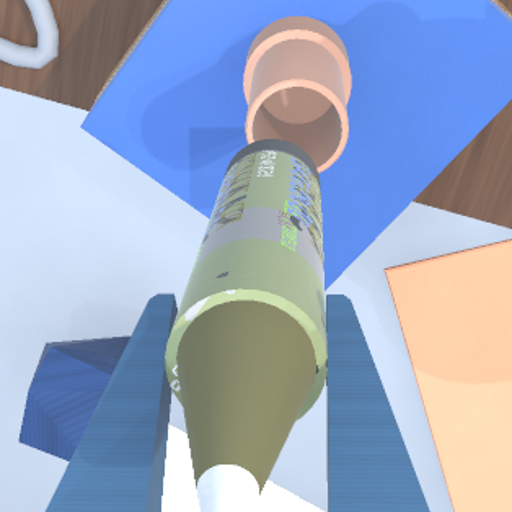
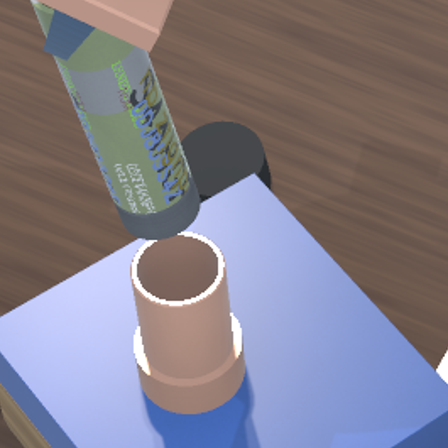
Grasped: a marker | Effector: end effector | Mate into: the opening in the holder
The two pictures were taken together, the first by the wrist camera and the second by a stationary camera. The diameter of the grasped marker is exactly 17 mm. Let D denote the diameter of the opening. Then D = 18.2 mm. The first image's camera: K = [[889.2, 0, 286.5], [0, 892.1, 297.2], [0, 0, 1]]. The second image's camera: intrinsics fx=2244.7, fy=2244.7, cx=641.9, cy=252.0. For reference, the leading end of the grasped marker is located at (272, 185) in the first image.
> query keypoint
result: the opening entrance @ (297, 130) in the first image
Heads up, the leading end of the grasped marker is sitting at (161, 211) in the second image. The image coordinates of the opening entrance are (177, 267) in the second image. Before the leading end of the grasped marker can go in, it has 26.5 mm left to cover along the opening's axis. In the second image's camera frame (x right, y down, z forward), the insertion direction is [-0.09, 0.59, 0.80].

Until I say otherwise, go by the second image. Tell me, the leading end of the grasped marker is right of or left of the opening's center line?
Left
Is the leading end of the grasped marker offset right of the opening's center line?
No
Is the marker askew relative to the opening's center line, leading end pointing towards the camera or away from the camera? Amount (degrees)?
3 degrees towards
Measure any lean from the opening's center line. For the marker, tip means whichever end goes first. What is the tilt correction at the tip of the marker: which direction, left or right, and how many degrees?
Left, 8°
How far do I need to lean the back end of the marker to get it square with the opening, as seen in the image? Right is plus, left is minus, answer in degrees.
8°
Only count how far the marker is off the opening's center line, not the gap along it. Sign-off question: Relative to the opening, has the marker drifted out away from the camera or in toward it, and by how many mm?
In toward the camera, 4.0 mm
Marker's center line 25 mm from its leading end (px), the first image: (265, 229)
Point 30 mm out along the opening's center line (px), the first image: (296, 193)
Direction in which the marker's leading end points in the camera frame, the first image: [0.02, -0.38, 0.92]
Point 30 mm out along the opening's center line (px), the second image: (166, 185)
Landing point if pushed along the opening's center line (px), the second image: (172, 283)
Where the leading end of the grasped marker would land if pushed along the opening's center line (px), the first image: (275, 130)
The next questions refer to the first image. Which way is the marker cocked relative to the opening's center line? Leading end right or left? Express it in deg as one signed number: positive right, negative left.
1
